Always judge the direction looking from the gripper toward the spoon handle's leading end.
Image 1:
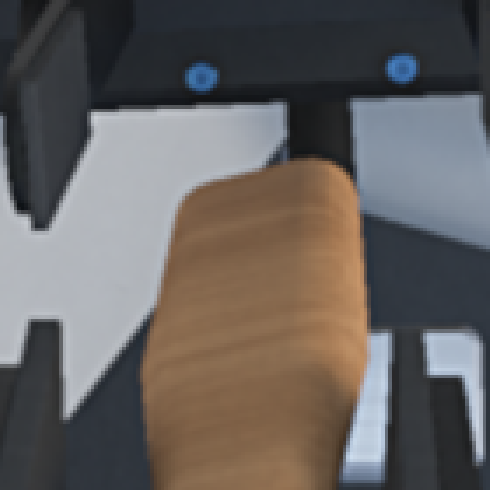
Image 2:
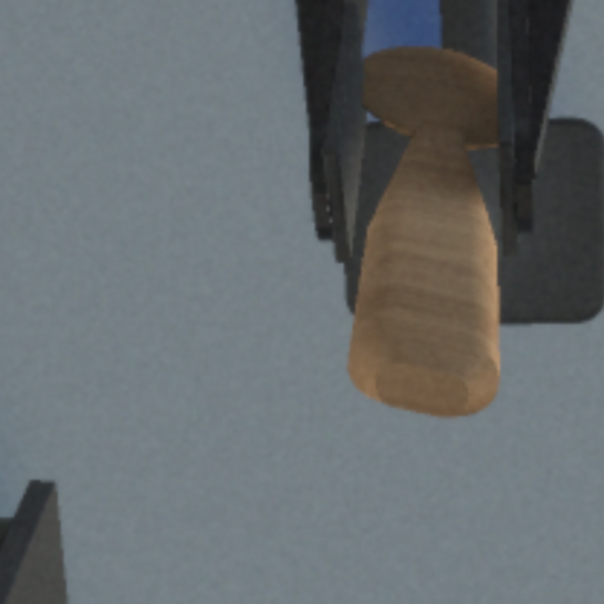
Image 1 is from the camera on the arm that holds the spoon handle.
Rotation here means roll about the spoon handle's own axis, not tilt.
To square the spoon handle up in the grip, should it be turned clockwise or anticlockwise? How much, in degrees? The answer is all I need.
clockwise, 16°
